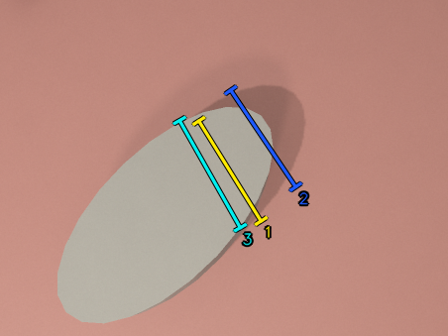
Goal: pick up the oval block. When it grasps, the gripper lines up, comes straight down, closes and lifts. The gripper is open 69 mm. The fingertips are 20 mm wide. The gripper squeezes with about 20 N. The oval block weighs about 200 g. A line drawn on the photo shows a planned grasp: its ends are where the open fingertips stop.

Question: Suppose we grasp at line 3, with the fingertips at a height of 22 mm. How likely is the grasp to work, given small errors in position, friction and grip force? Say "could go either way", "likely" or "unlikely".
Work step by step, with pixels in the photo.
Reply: Open fingertips: [179, 120] and [240, 227]
Way in: a finger hits the oval block at [224, 236].
Answer: unlikely
